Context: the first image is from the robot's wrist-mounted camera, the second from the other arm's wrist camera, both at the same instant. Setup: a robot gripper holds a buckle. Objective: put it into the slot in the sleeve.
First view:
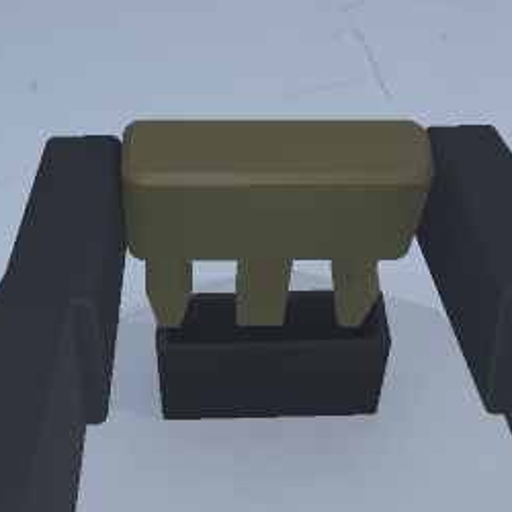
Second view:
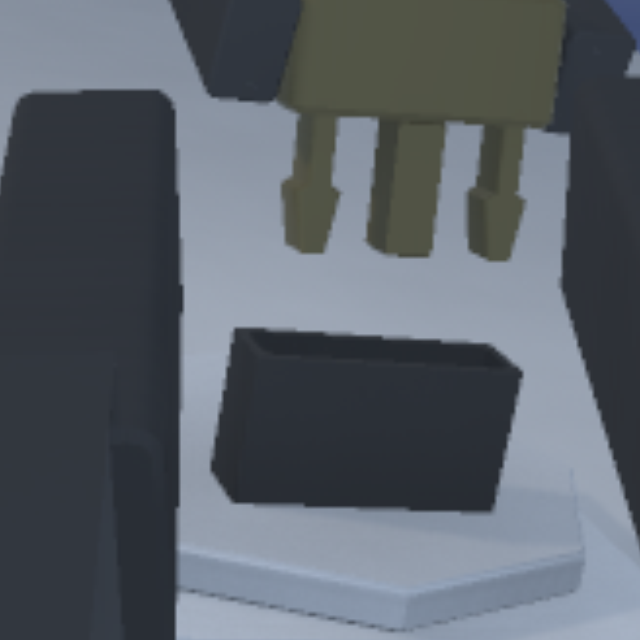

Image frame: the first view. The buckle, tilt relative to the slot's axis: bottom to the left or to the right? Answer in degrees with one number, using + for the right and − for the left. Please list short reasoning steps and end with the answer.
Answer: Bottom at (258, 306)
30 mm back along its center line: (274, 174)
If it were straight, that would be at (263, 155)
The difference has a component of 11.8 px to the right
At about 8.12 px/mm, that's 11.8 / 8.12 = 1.5 mm
Its back end leans asin(1.5 / 30) = 3° that way, so its bottom points to the left
Final answer: -3
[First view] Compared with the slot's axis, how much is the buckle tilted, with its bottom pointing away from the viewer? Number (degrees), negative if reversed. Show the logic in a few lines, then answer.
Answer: If it were straight, the buckle would be seen about 39° from end-on
It's seen about 33° from end-on
Its back end leans 39 - 33 = 6° toward the viewer, so its bottom points away from the viewer
Final answer: 6
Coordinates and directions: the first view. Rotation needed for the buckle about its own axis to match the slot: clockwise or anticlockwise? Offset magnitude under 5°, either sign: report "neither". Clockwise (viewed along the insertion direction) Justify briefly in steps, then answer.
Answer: Across its bottom, its midline runs from (158, 306) to (357, 305)
Matched to the slot, that would run from (158, 306) to (357, 305)
So it's rolled about 0°
Final answer: neither
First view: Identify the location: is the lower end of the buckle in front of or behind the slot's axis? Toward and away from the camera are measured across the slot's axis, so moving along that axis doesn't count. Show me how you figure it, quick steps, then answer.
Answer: The first view: bottom at (258, 306), slot at (271, 319)
The second view: bottom at (397, 252), slot at (379, 350)
Let g be the gap along the axis, d the offset away from the first view's camera, and s the offset to the right in the first view
s ≈ -2.1 mm
In the first view it looks 1.8 mm out along the axis: 0.61 g + 0.79 d + 0.01 s = 1.8
In the second view it looks 13.2 mm out along the axis: 0.96 g - 0.28 d - 0.09 s = 13.2
Solving: g = 11.6 mm, d = -6.7 mm
Final answer: in front
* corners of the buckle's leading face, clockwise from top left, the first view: (158, 285), (355, 285), (360, 327), (157, 328)
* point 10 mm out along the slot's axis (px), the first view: (273, 279)
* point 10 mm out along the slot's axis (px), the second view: (393, 277)
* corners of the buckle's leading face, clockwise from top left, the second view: (283, 242), (488, 251), (510, 261), (301, 253)
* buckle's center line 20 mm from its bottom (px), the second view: (414, 101)
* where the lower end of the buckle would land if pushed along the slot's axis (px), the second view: (381, 335)
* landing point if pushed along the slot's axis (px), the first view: (256, 352)
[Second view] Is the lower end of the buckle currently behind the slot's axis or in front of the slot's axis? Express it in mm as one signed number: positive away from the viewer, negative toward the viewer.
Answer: 7.0
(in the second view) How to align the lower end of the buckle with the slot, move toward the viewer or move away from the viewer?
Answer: toward
